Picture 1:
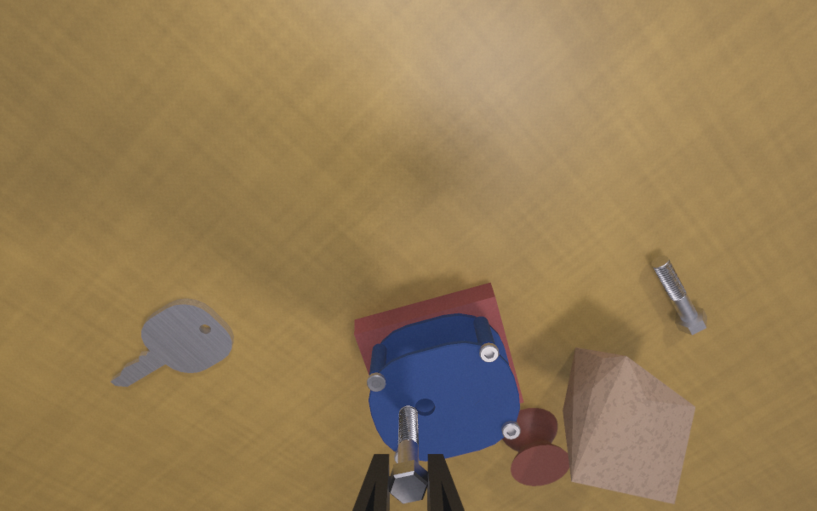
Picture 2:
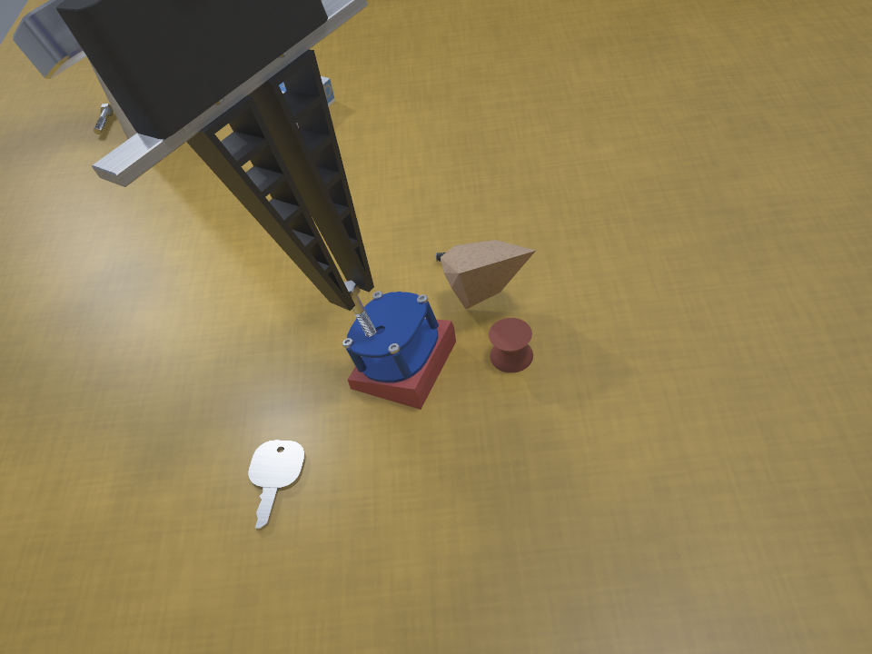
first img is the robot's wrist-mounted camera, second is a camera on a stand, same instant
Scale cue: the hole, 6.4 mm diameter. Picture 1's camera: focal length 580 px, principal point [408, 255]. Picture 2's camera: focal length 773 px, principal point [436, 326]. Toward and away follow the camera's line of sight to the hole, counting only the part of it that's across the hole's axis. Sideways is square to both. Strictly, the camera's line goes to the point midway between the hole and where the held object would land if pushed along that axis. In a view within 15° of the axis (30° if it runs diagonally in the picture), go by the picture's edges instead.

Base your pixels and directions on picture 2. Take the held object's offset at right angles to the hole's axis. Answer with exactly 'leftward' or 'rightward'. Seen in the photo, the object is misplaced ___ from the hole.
leftward
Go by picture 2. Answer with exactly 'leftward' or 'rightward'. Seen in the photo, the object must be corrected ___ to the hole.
rightward
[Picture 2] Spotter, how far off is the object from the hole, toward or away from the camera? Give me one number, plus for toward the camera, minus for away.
+3 mm
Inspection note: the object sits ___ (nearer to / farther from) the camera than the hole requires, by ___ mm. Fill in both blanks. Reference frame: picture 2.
Nearer to, 3 mm
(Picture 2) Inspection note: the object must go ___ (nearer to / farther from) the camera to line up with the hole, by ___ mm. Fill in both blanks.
Farther from, 3 mm
